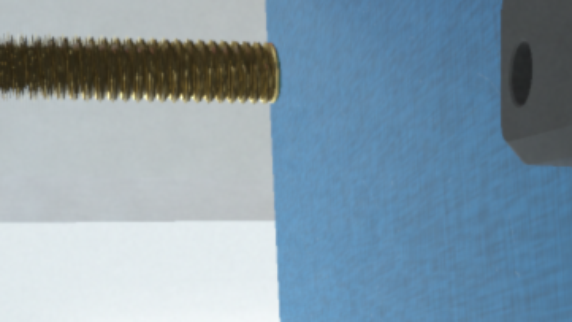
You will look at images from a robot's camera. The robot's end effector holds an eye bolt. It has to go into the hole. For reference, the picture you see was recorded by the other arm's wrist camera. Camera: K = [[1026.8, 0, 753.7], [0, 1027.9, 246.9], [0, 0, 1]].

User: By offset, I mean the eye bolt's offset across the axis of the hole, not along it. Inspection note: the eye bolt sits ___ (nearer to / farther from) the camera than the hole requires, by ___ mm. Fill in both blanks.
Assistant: Farther from, 1.3 mm
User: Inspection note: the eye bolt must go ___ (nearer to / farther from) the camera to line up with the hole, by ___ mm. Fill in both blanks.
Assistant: Nearer to, 1.3 mm
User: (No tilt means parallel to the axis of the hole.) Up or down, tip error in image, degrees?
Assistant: Up 3.6°
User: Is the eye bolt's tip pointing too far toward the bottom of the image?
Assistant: No
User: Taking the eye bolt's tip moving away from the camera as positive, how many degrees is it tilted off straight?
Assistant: 6.1°
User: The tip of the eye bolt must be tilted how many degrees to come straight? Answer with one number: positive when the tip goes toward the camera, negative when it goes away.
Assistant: +6.1°
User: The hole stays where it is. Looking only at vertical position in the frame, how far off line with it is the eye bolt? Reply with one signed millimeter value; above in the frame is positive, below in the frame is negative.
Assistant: -2.2 mm
